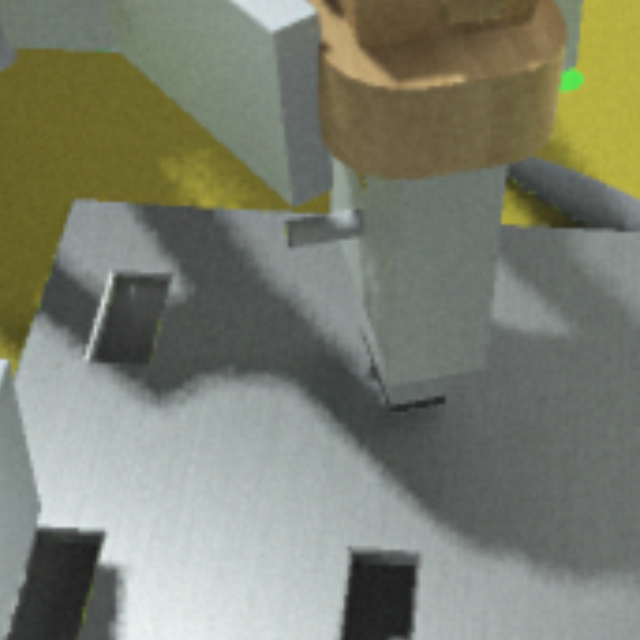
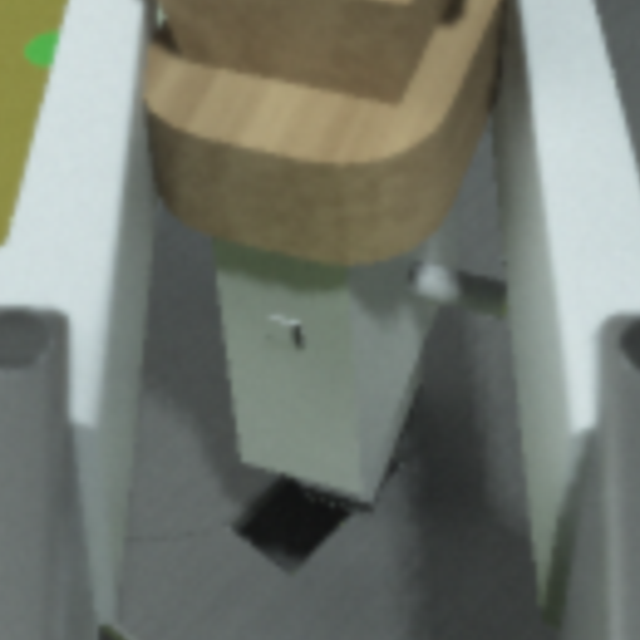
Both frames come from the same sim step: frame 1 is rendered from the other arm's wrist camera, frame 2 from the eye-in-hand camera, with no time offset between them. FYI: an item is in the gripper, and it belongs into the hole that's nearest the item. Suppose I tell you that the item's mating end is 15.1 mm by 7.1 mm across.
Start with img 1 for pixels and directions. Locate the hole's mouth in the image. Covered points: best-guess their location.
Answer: (407, 333)
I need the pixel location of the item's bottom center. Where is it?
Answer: (401, 369)
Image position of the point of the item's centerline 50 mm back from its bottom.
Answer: (414, 34)
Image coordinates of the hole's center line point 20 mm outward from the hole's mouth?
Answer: (408, 220)
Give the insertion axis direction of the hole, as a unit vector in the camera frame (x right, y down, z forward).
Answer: [-0.01, 0.62, 0.79]
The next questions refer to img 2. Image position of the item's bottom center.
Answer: (362, 445)
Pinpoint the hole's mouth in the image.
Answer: (315, 491)
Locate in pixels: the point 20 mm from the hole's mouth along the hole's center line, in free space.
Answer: (311, 356)
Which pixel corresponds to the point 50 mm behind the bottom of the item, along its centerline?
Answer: (338, 61)
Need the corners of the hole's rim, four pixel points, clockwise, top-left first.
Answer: (229, 523), (338, 418), (400, 460), (292, 570)
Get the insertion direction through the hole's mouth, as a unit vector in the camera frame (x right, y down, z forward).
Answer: [0.02, 0.76, 0.65]
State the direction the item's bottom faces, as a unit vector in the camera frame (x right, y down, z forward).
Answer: [0.05, 0.75, 0.66]
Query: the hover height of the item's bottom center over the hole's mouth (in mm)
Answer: 0.4 mm
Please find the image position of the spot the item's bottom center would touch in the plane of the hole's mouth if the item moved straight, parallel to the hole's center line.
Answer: (362, 448)
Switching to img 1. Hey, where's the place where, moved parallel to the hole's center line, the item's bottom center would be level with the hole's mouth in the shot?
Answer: (401, 371)
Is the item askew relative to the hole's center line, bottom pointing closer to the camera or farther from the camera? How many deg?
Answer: closer, 1 deg
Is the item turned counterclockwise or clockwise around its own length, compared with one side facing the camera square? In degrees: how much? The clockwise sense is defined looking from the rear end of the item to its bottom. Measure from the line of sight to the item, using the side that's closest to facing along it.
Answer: counterclockwise, 17 deg
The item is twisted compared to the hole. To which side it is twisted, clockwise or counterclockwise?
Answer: Counterclockwise
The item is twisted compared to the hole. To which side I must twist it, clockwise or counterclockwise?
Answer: Clockwise
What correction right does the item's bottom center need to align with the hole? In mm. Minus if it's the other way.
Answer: 0.7
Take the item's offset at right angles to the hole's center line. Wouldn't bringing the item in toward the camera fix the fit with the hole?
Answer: No
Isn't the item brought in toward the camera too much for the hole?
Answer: Yes
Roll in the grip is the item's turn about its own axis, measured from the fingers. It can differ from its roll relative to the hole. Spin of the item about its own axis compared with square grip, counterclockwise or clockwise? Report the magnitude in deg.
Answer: clockwise, 20 deg
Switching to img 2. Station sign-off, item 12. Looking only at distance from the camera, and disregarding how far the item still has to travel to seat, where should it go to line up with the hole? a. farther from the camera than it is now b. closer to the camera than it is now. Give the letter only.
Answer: b
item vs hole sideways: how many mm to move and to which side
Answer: 4.6 mm, left
